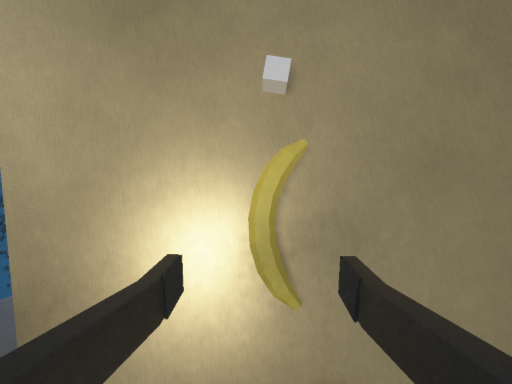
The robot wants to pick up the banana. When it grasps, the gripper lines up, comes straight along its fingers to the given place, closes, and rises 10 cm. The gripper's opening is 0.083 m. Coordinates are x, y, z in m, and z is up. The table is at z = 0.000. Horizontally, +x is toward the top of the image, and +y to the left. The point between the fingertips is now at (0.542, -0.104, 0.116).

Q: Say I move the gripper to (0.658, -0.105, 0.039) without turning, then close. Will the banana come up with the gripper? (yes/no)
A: no
